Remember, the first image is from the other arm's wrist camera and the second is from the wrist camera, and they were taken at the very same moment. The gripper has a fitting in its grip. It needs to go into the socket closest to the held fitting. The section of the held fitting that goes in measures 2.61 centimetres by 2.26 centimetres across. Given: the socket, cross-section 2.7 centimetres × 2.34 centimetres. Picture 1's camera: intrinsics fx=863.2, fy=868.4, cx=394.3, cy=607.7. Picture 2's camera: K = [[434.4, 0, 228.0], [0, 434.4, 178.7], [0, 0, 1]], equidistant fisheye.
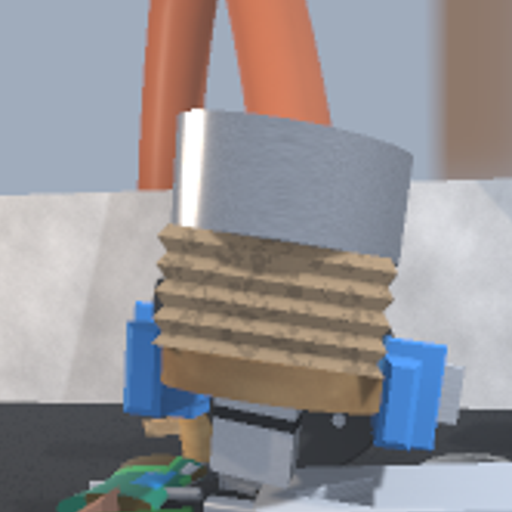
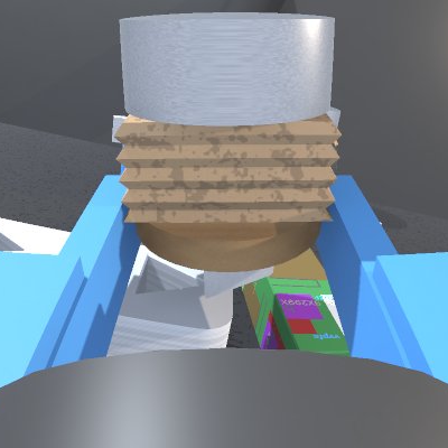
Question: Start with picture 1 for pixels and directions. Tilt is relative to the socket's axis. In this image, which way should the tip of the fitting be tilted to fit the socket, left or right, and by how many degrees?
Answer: Right, 10.2 degrees
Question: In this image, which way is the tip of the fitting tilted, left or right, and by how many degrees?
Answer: Left, 10.2 degrees
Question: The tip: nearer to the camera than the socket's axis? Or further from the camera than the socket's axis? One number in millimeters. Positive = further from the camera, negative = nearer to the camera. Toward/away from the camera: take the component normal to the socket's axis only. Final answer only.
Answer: 2.6
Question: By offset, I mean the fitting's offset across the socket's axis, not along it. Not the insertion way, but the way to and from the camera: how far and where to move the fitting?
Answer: 2.6 mm closer to the camera
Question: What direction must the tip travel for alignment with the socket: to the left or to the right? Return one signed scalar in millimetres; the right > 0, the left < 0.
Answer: 21.6
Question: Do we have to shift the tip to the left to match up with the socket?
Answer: No
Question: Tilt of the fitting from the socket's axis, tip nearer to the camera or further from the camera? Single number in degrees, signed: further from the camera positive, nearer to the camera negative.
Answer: -5.7
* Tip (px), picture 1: (264, 477)
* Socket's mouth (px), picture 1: (344, 491)
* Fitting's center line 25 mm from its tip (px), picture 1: (273, 384)
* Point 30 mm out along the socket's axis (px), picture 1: (338, 380)
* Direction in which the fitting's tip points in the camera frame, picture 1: [-0.14, 0.94, 0.30]
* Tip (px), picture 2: (228, 275)
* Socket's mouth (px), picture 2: (164, 276)
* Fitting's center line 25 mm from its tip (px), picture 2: (228, 210)
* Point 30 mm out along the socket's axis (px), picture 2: (174, 195)
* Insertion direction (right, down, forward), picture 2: [-0.16, 0.94, 0.30]
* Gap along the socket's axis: 4.5 mm
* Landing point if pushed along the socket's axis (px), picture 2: (226, 286)
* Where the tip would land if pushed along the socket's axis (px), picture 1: (265, 493)
